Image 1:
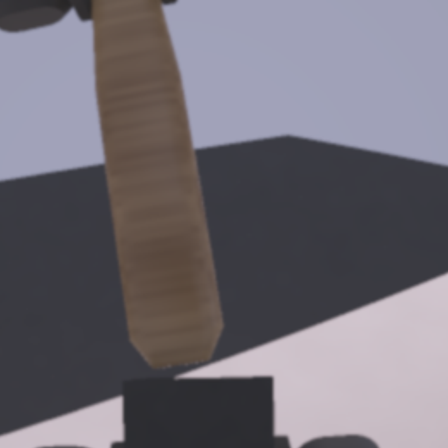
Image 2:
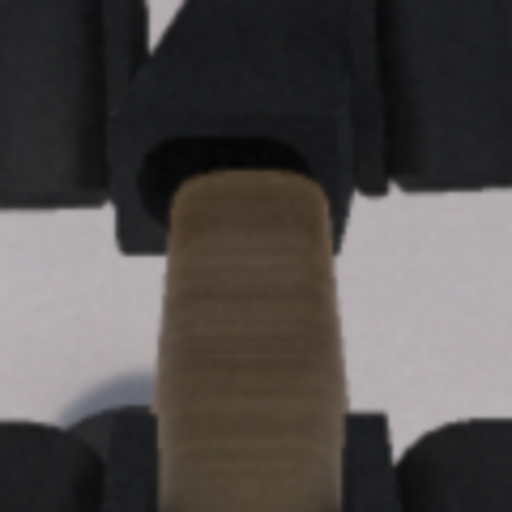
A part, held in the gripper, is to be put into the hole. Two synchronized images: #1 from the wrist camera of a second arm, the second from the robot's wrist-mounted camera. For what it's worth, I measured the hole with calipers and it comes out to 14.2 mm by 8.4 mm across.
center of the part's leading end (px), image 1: (181, 364)
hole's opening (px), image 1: (199, 377)
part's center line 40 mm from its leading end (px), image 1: (135, 68)
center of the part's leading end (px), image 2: (250, 192)
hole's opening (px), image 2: (224, 186)
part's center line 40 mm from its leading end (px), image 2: (250, 431)
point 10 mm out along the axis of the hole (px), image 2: (205, 233)
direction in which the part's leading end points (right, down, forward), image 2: [0.04, -0.19, 0.98]
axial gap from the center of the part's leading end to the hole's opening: 1.7 mm
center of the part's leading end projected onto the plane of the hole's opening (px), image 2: (252, 185)
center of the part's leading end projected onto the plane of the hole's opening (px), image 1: (181, 378)
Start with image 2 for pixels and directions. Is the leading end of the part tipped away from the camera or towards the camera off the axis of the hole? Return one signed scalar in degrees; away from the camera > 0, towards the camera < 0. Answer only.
+3
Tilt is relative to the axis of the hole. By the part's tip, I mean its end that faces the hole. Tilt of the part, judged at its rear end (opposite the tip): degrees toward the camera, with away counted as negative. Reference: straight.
3°
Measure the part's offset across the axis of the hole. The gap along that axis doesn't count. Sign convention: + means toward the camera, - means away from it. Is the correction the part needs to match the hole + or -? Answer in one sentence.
The correction is -.
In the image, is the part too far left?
No
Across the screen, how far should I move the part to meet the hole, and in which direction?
2.0 mm to the left
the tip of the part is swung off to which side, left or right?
left
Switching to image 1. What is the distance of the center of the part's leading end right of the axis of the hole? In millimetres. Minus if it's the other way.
-2.2
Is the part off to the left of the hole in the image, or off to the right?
It's off to the left.
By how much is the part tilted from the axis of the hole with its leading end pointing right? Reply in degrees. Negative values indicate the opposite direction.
+8
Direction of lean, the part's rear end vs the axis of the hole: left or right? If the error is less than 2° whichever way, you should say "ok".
left
